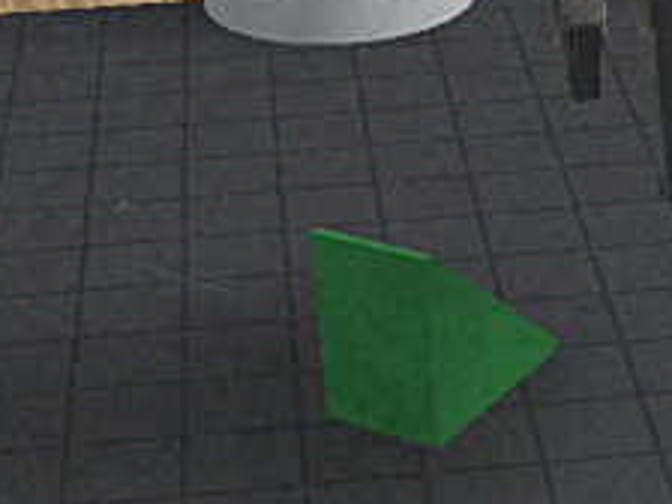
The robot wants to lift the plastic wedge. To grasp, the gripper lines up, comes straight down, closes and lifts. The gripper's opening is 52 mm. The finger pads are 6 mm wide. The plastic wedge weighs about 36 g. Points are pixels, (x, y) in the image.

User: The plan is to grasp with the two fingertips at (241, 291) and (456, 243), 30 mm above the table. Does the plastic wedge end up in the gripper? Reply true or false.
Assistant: false
